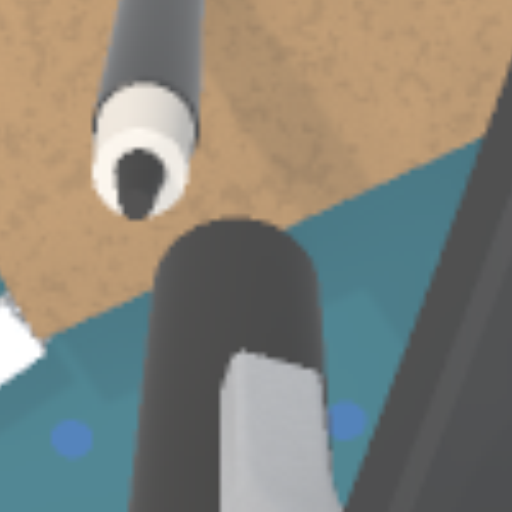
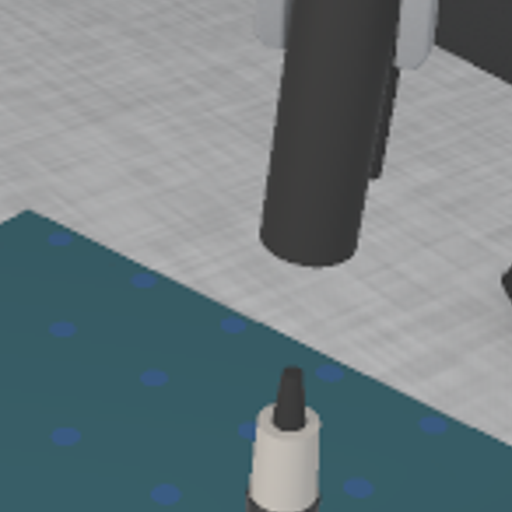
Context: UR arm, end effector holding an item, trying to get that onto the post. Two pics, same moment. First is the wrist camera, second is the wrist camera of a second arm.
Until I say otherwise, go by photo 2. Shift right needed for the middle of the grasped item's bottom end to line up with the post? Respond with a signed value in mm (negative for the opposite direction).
-0.8
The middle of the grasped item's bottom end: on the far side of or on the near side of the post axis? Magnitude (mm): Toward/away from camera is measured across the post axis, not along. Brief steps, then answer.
Photo 2: leading end at (307, 241), post at (292, 372)
Photo 1: leading end at (236, 292), post at (135, 205)
Let g be the gap along the axis, d the offset away from photo 2's camera, and s the offset to the right in photo 2
s ≈ 0.8 mm
In photo 2 it looks 20.2 mm out along the axis: 0.81 g + 0.59 d = 20.2
In photo 1 it looks 9.9 mm across the axis (right is positive): 1.0 d + 0.03 s = 9.9
Solving: g = 17.7 mm, d = 9.9 mm
=> far side, 9.9 mm
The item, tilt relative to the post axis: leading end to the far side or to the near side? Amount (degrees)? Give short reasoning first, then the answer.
If it were straight, the item would be seen about 58° from end-on
It's seen about 58° from end-on
Its rear end leans 58 - 58 = 0°
=> 0°
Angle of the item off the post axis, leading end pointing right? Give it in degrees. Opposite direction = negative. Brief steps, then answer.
Leading end at (307, 241)
30 mm back along its center line: (336, 65)
If it were straight, that would be at (322, 63)
The difference has a component of 14.3 px right
At about 6.99 px/mm, that's 14.3 / 6.99 = 2.0 mm
Its rear end leans asin(2.0 / 30) = 4° that way, so its leading end points left
=> -4
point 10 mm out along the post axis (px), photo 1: (131, 242)
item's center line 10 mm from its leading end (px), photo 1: (235, 344)
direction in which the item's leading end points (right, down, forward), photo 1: [0.02, -0.39, 0.92]
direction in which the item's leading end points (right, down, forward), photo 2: [-0.11, 0.82, 0.56]
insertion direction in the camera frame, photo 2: [-0.05, 0.83, 0.55]
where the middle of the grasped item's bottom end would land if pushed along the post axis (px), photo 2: (300, 336)
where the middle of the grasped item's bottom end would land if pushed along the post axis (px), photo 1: (234, 222)
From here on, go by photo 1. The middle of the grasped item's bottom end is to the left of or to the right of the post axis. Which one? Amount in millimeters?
right, 9.9 mm
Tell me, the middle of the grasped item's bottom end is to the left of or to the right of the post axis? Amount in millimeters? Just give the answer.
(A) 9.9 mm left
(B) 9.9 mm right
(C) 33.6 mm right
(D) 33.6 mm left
B
